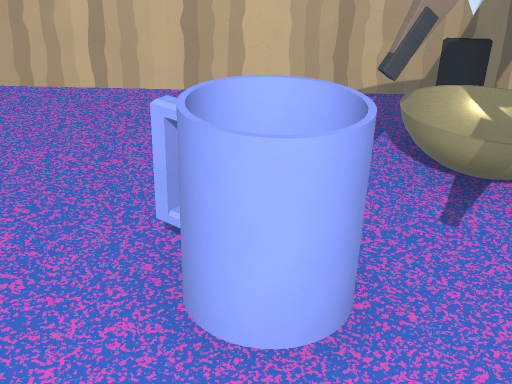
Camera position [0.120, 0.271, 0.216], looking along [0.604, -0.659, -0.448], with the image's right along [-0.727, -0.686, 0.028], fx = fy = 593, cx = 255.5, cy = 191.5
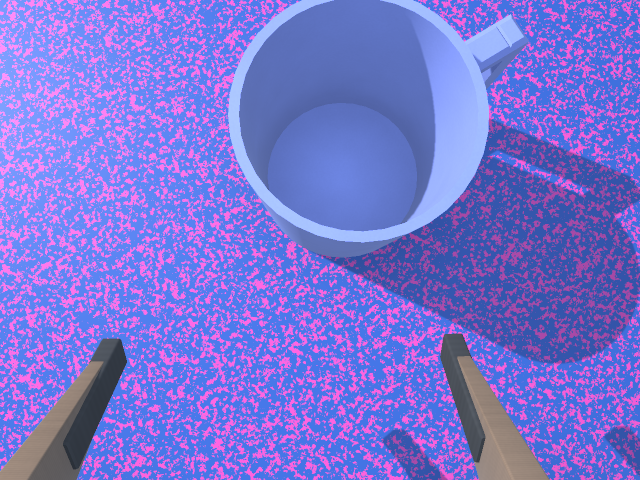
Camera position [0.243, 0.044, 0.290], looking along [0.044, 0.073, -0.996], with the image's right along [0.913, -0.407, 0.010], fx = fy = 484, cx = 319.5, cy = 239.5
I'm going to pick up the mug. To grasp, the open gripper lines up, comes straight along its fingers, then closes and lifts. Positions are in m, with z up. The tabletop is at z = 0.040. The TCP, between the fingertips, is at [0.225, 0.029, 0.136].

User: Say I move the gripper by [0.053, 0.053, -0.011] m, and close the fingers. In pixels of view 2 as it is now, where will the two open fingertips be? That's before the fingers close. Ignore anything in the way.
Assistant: [221, 142] and [504, 139]

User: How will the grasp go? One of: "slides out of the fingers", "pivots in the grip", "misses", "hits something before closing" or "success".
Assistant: success
